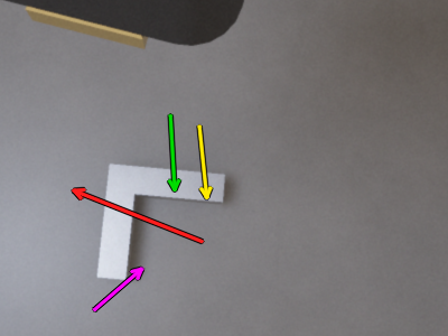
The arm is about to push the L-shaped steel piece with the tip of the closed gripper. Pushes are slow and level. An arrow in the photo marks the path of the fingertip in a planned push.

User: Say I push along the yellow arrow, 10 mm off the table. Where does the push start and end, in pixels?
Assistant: From [199, 126] to [206, 197]

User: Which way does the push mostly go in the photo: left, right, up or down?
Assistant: down

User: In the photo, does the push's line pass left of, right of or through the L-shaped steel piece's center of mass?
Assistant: Right of it

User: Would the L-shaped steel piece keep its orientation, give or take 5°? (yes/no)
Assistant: no
